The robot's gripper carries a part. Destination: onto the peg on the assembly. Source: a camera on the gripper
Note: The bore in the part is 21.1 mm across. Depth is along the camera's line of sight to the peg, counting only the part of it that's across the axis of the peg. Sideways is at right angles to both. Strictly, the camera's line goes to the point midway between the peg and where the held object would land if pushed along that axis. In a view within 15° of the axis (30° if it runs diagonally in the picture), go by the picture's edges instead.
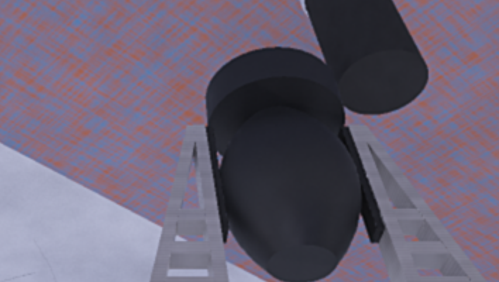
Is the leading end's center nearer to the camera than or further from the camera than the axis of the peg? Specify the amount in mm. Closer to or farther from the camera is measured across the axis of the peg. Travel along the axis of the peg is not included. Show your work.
Leading end at x=269, y=95, peg at x=382, y=83
Gap along the axis ≈ 7.1 mm
Pushed straight on, it lands at x=264, y=73
Its miss has a component of 46.4 px nearer to the camera
Scale that way ≈ 3.25 px/mm
Offset = 46.4 / 3.25 = 14.3 mm
Answer: Nearer, 14.3 mm
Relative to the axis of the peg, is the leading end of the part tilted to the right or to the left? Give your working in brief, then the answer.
Leading end at x=269, y=95
30 mm back along its center line: x=291, y=211
If it were straight, that would be at x=299, y=211
The difference has a component of 7.4 px to the left
At about 5.73 px/mm, that's 7.4 / 5.73 = 1.3 mm
Its tail end leans asin(1.3 / 30) = 2° that way, so its leading end points to the right
Answer: Right
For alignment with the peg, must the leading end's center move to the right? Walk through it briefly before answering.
Leading end at x=269, y=95, peg at x=382, y=83
Gap along the axis ≈ 7.1 mm
Pushed straight on, it lands at x=264, y=73
Its miss has a component of 108.2 px to the left
Scale that way ≈ 4.76 px/mm
Offset = 108.2 / 4.76 = 22.7 mm
Answer: Yes
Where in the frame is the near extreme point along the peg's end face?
x=374, y=53
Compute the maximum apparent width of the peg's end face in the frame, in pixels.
94 px
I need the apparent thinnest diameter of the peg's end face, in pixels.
61 px
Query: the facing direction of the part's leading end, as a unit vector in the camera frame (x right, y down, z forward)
[0.05, -0.67, 0.74]
